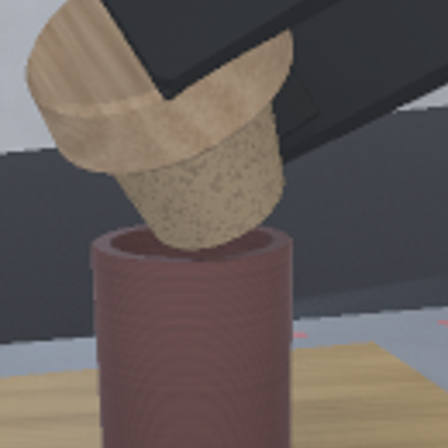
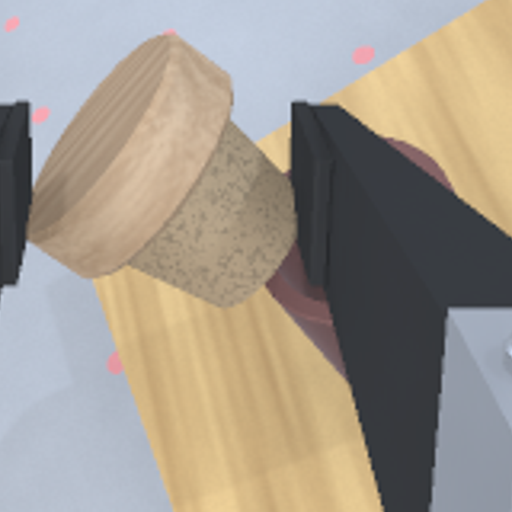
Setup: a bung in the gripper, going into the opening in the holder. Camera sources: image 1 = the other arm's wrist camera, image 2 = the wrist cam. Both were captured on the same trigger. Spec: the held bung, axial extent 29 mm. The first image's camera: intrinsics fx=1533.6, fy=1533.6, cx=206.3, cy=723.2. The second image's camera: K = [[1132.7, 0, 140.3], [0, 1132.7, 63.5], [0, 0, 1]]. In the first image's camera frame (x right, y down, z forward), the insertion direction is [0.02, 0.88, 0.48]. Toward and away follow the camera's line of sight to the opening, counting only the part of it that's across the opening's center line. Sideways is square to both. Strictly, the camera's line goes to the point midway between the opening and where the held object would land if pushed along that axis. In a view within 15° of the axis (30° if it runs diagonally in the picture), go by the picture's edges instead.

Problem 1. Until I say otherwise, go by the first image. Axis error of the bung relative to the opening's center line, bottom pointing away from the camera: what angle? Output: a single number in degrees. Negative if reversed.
+26
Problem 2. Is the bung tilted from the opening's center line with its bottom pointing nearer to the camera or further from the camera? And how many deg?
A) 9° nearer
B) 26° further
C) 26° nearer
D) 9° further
B
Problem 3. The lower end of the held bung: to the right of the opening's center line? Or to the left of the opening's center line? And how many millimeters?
Right, 3.8 mm
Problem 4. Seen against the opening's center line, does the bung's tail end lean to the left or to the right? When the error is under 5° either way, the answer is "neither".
Left
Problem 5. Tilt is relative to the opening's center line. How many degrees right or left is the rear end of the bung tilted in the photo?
18° left.
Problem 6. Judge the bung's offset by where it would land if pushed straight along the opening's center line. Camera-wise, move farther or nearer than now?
Farther
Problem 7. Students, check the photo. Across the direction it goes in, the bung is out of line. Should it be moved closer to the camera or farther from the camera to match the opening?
Farther
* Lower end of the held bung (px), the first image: (216, 200)
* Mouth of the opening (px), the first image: (191, 240)
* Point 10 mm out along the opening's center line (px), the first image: (190, 171)
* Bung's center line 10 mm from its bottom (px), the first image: (193, 142)
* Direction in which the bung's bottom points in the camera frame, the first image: [0.33, 0.54, 0.78]
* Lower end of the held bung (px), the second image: (255, 246)
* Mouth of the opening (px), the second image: (350, 224)
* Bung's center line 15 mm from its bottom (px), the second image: (173, 187)
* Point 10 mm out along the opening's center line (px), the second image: (326, 189)
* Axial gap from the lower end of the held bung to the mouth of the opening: 7.9 mm
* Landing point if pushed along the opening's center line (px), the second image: (276, 271)
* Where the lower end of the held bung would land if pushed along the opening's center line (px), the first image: (217, 256)
